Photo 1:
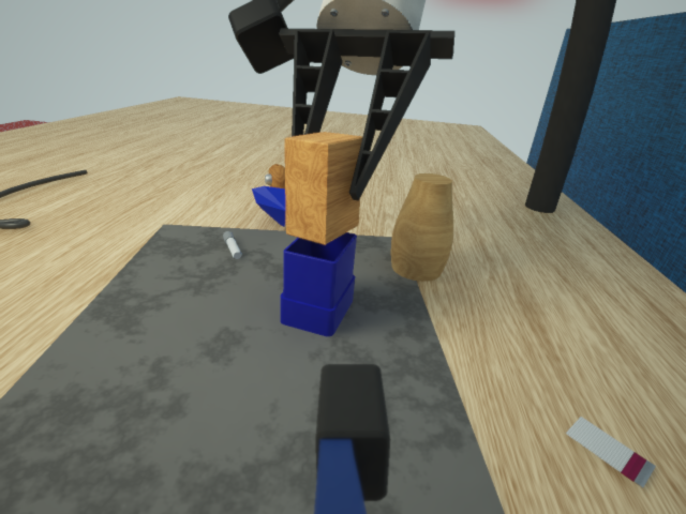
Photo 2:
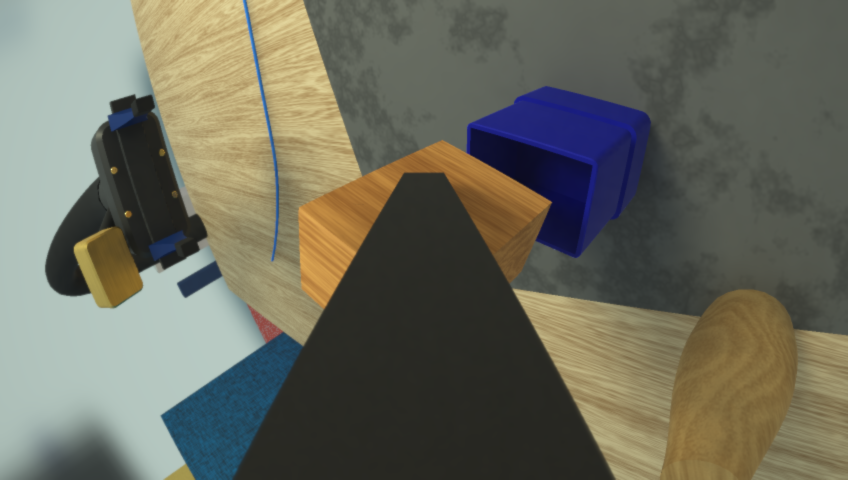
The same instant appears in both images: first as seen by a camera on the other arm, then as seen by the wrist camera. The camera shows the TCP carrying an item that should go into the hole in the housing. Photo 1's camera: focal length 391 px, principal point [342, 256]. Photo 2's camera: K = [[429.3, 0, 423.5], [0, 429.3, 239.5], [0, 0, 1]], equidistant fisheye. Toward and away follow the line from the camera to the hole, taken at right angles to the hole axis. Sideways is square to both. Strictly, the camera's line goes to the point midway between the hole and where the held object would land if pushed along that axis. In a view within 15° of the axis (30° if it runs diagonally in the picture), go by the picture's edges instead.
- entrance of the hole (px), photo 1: [322, 242]
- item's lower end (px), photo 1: [323, 230]
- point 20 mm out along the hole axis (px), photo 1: [323, 215]
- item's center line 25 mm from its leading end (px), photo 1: [324, 193]
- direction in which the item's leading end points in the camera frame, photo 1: [-0.04, 0.91, 0.42]
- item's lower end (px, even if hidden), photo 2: [484, 205]
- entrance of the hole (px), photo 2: [523, 189]
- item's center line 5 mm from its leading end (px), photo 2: [475, 211]
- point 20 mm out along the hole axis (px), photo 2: [490, 213]
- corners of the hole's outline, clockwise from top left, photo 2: [470, 127], [592, 165], [575, 254], [468, 209]
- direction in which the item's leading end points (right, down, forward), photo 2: [0.63, -0.43, 0.65]
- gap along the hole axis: 12.7 mm
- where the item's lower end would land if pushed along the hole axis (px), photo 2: [504, 191]
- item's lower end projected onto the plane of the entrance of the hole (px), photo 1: [322, 247]
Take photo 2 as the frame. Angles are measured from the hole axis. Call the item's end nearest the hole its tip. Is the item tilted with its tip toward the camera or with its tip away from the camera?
It's tilted 4° with its tip away from the camera.
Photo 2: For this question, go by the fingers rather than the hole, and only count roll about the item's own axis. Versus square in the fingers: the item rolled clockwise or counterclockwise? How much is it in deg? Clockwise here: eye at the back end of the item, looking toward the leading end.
13 degrees clockwise
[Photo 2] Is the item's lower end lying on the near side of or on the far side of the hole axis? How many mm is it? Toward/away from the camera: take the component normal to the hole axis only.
7.4 mm to the far side
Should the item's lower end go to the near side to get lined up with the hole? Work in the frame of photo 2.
yes
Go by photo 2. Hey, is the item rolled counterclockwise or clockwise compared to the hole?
clockwise
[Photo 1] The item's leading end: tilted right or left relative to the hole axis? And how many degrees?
2 degrees right
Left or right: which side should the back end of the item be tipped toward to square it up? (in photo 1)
Right
